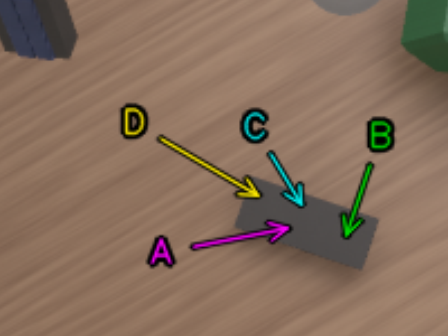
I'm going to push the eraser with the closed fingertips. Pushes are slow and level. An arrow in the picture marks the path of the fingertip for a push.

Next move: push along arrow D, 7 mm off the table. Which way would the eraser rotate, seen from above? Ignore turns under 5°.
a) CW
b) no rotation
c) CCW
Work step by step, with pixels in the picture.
The push goes from (160, 138) to (257, 195).
In the picture, it goes mostly right.
The center of mass is at (307, 223).
The push's line passes through the center of mass.
Pushing right, through the center of mass, slides it with almost no turn.
Answer: b
